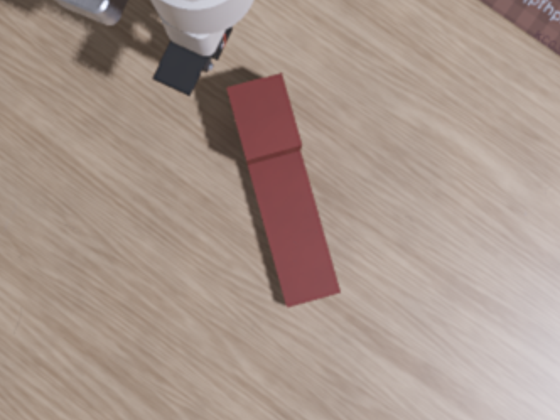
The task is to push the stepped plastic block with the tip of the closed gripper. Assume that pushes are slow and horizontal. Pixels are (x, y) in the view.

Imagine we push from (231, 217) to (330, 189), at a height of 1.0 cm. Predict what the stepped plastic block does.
It slides, and turns counterclockwise by about 50° (seen from above).
